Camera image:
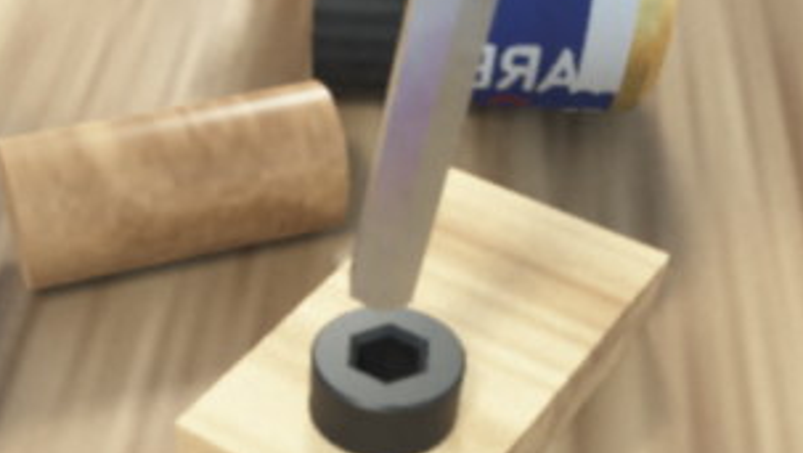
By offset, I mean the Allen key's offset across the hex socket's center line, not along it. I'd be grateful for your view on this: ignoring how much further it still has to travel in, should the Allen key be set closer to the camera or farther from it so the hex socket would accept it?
farther
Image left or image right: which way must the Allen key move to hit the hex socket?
Image right
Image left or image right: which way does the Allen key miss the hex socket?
Image left
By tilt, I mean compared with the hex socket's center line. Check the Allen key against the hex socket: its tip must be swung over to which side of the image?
Right
